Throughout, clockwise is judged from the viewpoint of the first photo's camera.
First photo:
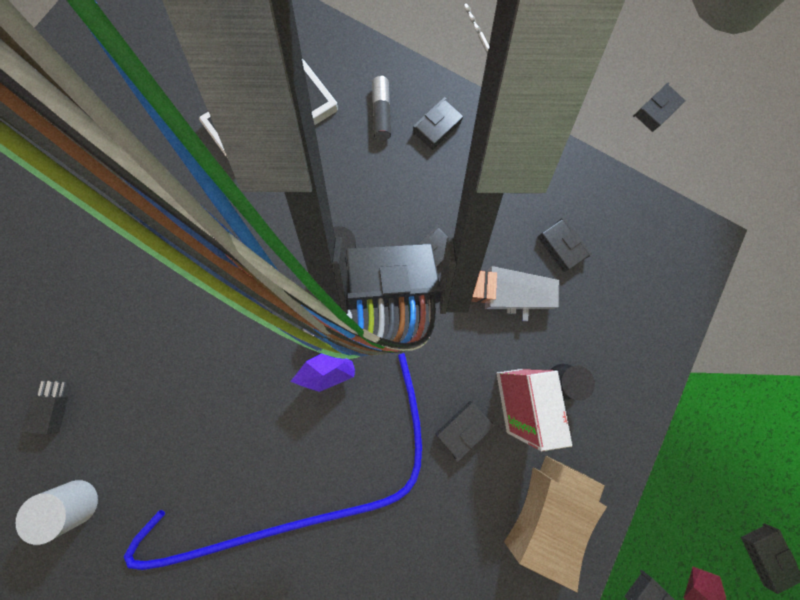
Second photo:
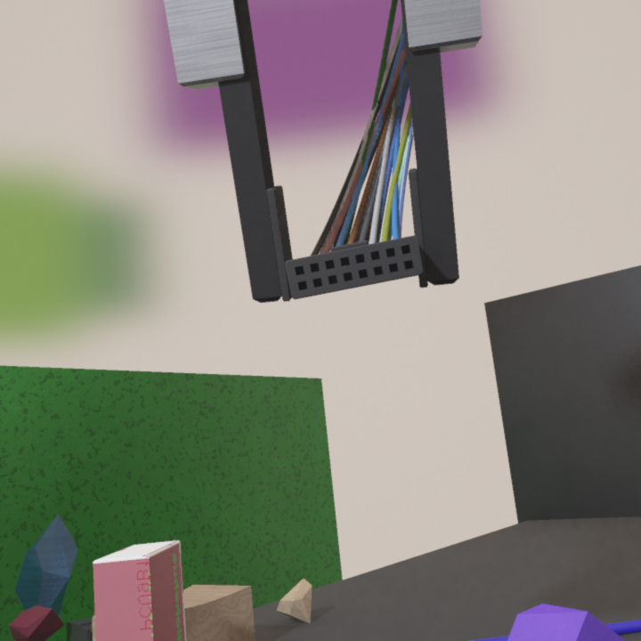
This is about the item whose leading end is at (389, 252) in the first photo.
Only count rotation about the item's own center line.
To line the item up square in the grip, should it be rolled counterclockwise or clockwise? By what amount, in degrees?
5 degrees counterclockwise
